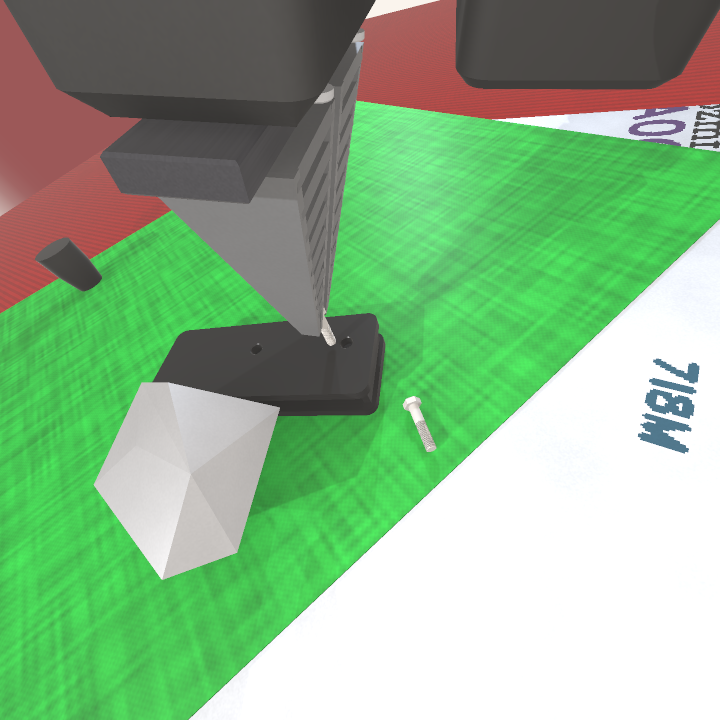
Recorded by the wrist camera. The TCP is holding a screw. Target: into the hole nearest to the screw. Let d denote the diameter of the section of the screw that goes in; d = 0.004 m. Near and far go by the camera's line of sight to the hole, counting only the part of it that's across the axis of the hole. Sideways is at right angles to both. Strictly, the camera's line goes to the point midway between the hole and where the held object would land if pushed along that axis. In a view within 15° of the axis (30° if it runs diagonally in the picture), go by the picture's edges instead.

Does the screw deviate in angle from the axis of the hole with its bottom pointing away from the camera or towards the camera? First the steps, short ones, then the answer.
Bottom at x=331, y=341
10 mm back along its center line: x=324, y=327
If it were straight, that would be at x=323, y=326
The difference has a component of 1.6 px towards the camera
At about 1.72 px/mm, that's 1.6 / 1.72 = 0.9 mm
Its tail end leans asin(0.9 / 10) = 5° that way, so its bottom points away from the camera
Answer: Away

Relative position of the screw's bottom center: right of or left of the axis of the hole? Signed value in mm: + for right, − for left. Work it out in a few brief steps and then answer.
Bottom at x=331, y=341, hole at x=346, y=342
Gap along the axis ≈ 2.0 mm
Pushed straight in, it lands at x=333, y=344
Its miss has a component of 12.6 px left
Scale that way ≈ 2.37 px/mm
Offset = 12.6 / 2.37 = 5.3 mm
Answer: -5.3

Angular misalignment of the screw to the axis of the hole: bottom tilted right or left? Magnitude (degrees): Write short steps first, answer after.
Bottom at x=331, y=341
10 mm back along its center line: x=324, y=327
If it were straight, that would be at x=323, y=326
The difference has a component of 0.4 px right
At about 2.53 px/mm, that's 0.4 / 2.53 = 0.2 mm
Its tail end leans asin(0.2 / 10) = 1° that way, so its bottom points left
Answer: 1° left

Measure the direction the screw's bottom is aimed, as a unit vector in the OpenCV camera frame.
[0.22, 0.53, 0.82]

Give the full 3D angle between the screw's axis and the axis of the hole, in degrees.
5
